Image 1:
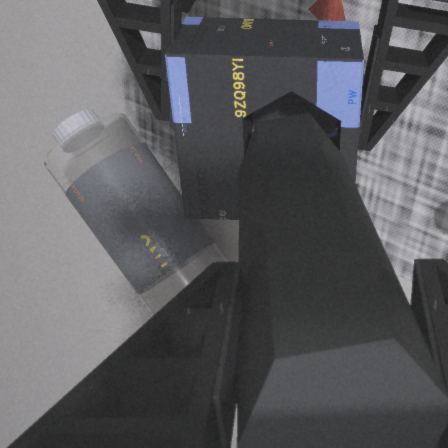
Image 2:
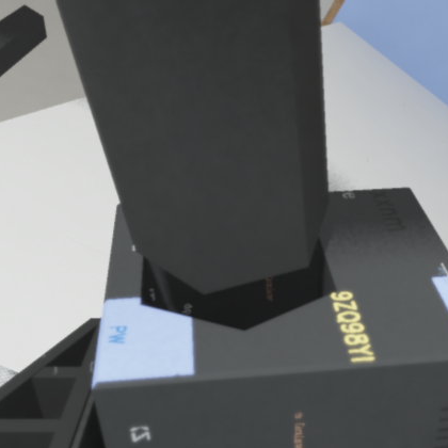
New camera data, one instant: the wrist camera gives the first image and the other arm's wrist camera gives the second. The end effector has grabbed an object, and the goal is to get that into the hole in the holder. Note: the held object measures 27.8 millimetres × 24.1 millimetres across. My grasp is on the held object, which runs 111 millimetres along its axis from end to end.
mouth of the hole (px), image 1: (291, 146)
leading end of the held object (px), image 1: (290, 162)
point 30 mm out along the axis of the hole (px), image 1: (286, 201)
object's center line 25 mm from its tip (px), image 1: (297, 194)
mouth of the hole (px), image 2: (236, 268)
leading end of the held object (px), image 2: (234, 226)
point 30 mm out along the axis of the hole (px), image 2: (222, 38)
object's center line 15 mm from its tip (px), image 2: (216, 126)
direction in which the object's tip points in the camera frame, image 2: [0.08, 0.64, 0.77]
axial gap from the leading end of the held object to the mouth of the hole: 5.6 mm
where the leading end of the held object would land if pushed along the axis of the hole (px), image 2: (236, 261)
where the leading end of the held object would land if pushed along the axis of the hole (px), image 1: (291, 153)
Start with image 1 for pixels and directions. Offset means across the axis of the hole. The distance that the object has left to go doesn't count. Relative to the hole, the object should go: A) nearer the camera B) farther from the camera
A
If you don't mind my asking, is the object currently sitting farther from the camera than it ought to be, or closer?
farther
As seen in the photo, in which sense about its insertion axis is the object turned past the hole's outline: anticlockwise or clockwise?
clockwise
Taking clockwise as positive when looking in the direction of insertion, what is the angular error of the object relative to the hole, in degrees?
21°
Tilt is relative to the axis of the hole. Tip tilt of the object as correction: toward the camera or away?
As correction, the tip should be tilted 10° toward the camera.
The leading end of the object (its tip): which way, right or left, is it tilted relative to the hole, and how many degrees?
Left, 5°
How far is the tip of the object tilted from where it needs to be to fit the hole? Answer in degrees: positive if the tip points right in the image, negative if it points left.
-5°
